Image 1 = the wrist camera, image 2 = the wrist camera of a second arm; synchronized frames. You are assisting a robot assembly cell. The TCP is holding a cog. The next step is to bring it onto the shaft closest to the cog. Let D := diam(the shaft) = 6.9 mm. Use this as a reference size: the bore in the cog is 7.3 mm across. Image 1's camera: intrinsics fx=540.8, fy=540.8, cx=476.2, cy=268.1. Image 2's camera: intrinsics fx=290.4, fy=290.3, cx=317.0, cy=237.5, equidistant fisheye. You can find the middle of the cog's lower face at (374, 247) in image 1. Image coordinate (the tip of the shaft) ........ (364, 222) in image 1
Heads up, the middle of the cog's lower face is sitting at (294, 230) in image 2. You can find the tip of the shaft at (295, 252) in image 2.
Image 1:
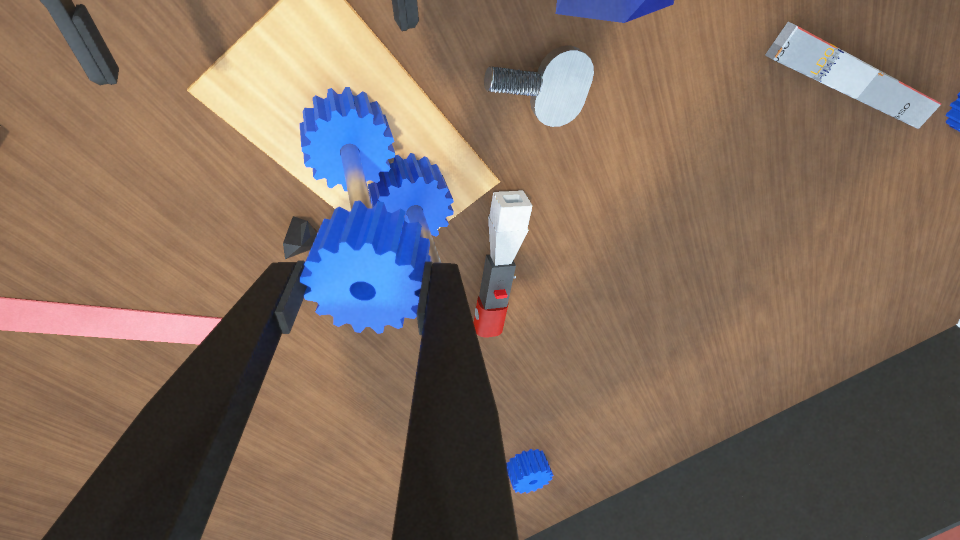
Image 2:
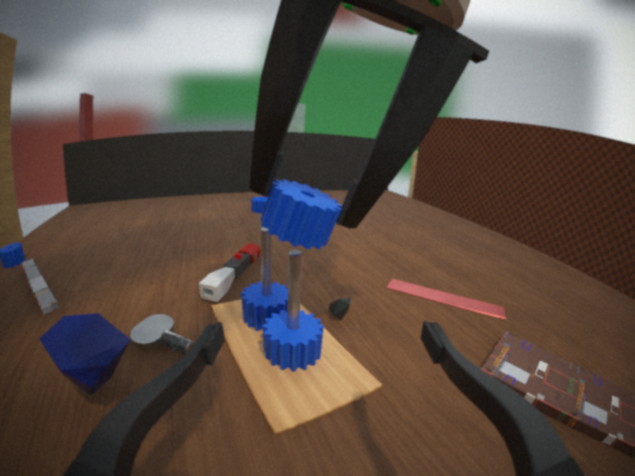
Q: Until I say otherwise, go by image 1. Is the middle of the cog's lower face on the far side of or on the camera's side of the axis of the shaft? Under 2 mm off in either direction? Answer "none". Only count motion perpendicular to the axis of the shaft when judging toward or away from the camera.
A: far side

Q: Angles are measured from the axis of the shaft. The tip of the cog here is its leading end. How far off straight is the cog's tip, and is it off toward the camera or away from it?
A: 2.6°, away from the camera

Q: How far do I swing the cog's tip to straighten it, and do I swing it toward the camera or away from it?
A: 2.6°, toward the camera

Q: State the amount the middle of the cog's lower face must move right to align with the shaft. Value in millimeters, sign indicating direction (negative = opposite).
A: -1.4

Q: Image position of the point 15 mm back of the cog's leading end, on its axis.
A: (365, 280)

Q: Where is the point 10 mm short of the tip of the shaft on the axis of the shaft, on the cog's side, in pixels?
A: (368, 242)

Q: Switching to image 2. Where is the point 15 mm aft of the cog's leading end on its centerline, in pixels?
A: (304, 203)

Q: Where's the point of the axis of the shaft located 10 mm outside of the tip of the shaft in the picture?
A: (296, 232)

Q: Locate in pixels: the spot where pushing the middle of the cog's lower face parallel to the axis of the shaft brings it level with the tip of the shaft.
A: (293, 250)

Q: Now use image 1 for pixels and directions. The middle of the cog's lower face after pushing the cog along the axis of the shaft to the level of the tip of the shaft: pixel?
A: (370, 228)

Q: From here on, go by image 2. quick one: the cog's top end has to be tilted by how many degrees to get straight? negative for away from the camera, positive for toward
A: -4.2°

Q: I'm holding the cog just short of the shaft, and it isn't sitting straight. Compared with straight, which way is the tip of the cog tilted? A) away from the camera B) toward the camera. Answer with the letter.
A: A
